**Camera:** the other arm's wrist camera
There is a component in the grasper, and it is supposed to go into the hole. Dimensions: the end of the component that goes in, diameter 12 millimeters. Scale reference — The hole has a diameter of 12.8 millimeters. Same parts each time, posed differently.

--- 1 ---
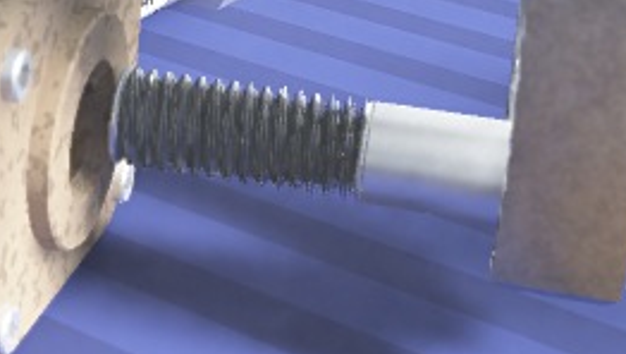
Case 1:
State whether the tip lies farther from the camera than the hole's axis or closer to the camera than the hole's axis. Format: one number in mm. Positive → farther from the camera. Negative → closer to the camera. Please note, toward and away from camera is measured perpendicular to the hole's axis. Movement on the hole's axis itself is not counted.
4.0
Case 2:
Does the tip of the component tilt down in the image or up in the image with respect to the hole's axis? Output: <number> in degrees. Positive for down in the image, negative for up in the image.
1.6
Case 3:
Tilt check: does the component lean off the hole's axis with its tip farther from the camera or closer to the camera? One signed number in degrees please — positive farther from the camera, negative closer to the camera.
-3.4

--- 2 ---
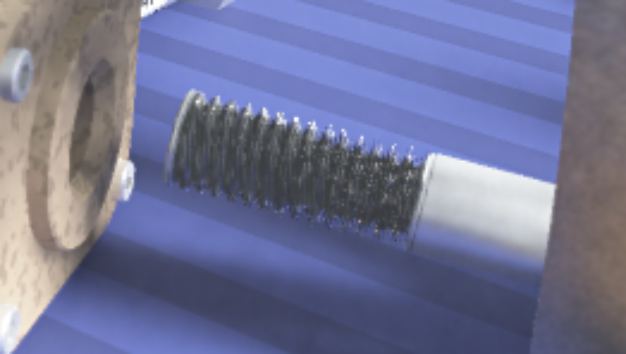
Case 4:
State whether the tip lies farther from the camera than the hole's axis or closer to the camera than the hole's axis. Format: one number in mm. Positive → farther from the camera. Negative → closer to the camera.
5.1
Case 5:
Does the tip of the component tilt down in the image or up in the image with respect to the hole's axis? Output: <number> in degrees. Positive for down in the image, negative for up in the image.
-4.7
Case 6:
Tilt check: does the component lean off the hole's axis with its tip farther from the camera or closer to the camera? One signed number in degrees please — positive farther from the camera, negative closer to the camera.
-4.0

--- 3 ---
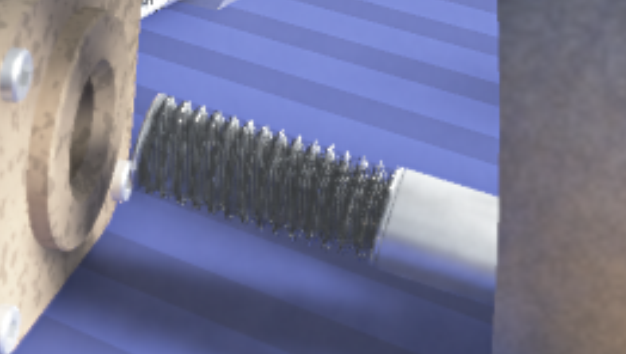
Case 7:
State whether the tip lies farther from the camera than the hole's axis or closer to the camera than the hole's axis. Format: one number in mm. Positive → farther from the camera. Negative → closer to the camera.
1.8
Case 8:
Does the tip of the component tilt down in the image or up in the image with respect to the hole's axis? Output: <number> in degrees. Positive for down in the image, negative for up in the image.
-7.0
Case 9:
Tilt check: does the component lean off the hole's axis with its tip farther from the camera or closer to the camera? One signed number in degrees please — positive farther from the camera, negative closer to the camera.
-3.1

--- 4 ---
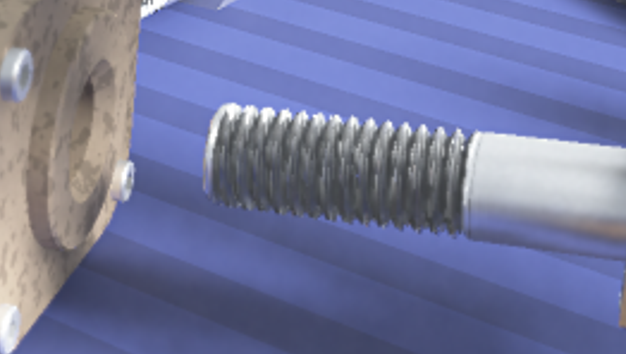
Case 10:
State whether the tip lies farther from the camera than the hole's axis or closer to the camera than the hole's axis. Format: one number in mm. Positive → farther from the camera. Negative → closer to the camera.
-0.1
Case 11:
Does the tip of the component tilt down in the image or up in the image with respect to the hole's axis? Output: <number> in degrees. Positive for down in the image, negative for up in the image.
3.2
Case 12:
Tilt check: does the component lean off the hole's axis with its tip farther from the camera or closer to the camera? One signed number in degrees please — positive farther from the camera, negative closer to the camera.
5.9

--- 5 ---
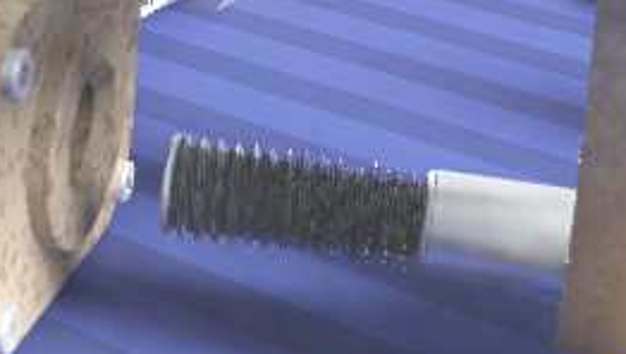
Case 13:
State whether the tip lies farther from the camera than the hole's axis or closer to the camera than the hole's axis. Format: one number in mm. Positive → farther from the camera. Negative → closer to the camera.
-1.6
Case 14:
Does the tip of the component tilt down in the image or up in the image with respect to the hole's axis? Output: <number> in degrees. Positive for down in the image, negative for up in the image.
2.4
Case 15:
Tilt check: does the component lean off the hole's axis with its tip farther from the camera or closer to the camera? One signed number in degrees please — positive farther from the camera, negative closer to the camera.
-5.1

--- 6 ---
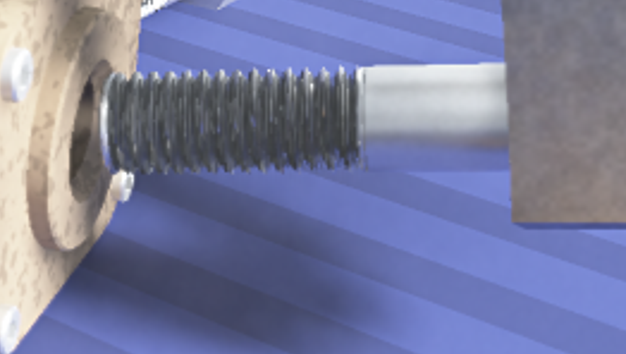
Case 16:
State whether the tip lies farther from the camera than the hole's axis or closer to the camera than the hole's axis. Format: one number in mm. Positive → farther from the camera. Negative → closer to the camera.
-1.8
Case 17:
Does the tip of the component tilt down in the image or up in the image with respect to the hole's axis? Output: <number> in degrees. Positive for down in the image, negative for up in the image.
10.9
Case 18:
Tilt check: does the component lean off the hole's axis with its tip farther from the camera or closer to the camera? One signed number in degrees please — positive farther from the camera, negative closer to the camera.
-1.2

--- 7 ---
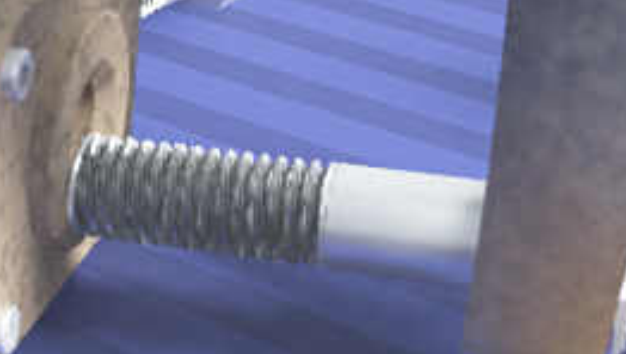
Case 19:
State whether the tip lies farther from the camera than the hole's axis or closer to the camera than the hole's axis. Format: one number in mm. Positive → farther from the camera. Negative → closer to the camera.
-2.1
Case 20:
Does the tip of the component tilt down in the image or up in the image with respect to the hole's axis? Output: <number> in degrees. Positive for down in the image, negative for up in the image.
3.4
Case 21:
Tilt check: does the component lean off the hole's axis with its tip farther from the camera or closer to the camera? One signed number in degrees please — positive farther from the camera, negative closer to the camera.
4.1

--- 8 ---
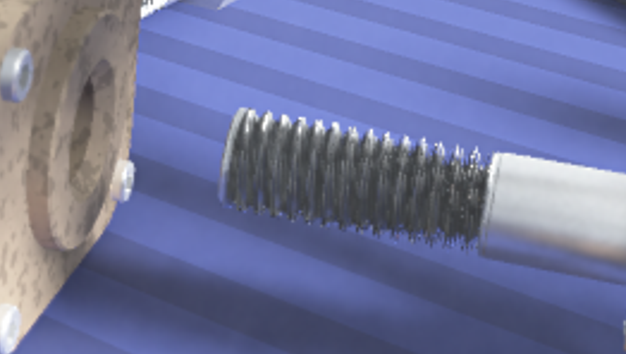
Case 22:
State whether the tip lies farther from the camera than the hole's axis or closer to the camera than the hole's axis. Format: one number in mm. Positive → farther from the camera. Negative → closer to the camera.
0.0
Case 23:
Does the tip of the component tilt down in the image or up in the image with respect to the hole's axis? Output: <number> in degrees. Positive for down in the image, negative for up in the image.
0.0
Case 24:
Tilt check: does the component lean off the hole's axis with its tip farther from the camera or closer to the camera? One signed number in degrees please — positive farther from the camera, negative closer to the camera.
0.0
